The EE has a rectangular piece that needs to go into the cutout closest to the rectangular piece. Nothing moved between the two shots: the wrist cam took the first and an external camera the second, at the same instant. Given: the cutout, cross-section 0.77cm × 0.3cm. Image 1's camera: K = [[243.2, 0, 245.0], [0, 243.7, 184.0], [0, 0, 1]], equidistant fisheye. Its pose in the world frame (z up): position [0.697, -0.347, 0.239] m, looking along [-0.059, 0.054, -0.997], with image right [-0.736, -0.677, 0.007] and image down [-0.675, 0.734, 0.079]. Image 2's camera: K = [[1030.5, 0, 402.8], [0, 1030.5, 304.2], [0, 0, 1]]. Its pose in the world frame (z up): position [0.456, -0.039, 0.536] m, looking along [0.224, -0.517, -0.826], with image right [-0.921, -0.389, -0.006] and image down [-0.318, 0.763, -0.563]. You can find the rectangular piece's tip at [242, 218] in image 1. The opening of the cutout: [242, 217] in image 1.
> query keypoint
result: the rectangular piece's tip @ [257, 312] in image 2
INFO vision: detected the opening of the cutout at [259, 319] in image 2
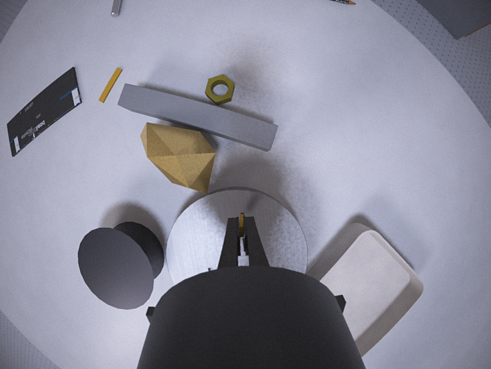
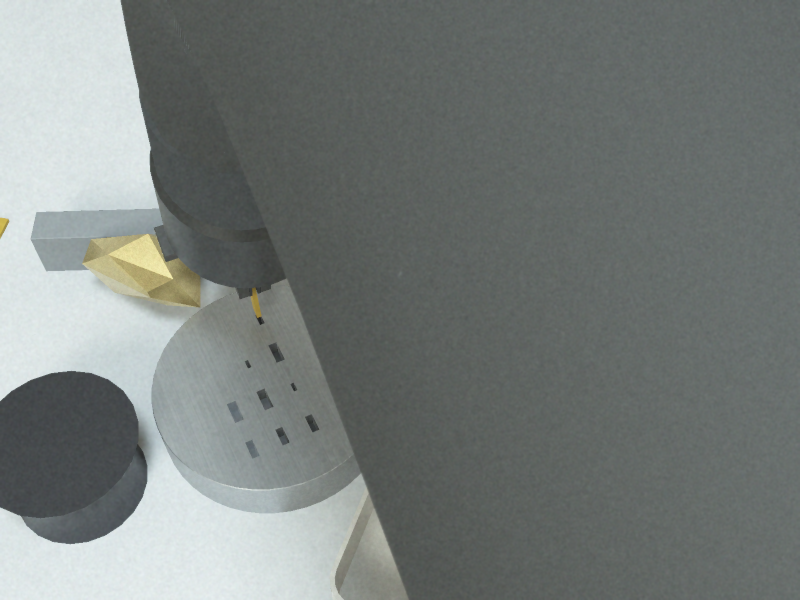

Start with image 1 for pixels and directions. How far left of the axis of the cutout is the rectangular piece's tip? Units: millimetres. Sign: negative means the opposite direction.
+0.5

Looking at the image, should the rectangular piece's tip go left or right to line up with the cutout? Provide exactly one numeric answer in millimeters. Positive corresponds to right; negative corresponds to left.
+0.5
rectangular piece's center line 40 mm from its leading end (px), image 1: [241, 230]
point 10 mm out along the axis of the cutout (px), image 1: [242, 219]
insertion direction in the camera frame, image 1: [-0.01, -0.08, 1.00]
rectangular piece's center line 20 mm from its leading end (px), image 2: [253, 292]
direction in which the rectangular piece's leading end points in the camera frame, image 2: [0.01, 0.56, 0.83]
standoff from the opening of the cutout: 7.1 mm
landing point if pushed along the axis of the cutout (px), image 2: [258, 318]
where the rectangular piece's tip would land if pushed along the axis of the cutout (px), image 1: [242, 216]

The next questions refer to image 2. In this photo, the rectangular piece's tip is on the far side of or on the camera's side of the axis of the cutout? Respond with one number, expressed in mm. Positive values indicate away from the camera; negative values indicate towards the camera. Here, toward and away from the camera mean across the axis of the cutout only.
+0.4

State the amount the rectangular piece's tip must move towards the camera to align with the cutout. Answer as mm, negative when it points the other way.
+0.4
